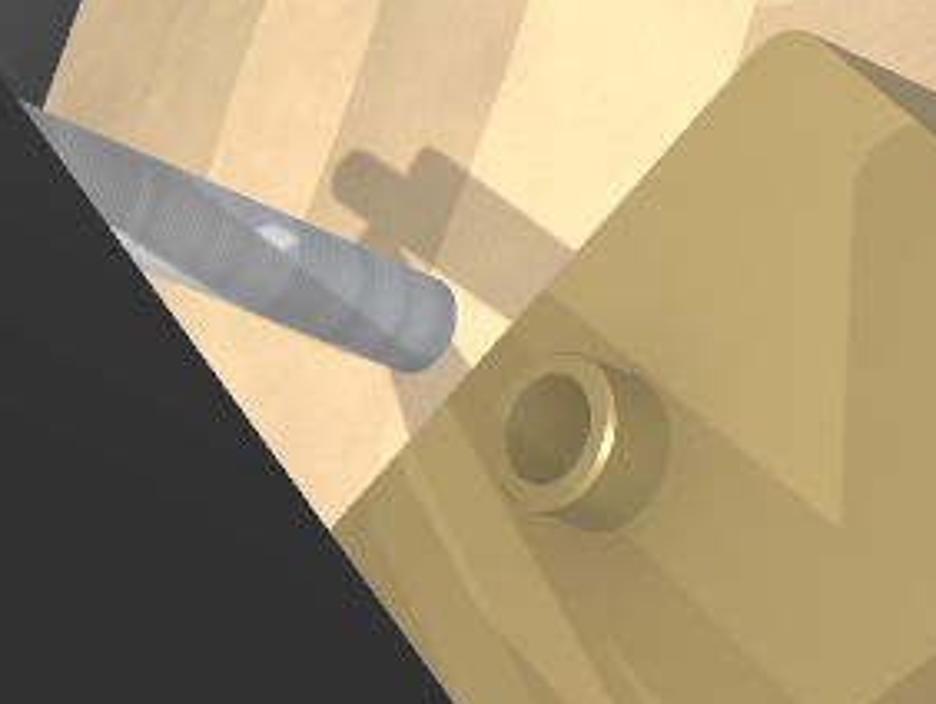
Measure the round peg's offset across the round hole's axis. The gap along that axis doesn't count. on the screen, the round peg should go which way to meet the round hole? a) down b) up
a
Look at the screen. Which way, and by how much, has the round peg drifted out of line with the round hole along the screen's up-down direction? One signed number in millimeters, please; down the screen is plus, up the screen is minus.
-4.1 mm
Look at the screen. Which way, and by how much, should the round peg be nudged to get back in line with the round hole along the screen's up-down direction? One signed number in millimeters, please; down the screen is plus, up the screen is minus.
+4.1 mm
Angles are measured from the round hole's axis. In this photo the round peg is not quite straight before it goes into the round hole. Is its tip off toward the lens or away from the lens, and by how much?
Away from the lens, 6°
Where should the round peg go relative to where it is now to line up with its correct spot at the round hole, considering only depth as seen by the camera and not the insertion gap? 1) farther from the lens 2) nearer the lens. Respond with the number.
2
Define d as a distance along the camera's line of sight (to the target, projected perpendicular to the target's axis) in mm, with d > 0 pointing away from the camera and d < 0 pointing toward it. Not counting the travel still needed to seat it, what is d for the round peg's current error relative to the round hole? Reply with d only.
8.1
